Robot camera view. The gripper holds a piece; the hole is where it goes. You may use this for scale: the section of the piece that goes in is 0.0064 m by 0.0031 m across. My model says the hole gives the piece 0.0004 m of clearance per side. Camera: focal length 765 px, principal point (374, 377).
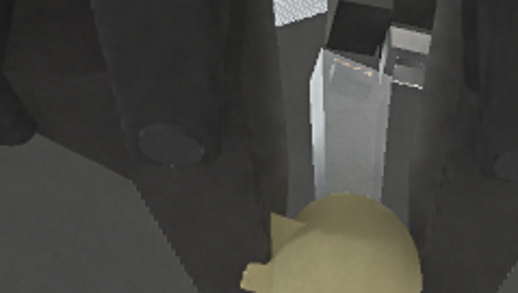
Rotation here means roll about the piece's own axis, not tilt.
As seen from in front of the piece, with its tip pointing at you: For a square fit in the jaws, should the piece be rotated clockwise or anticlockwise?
Clockwise
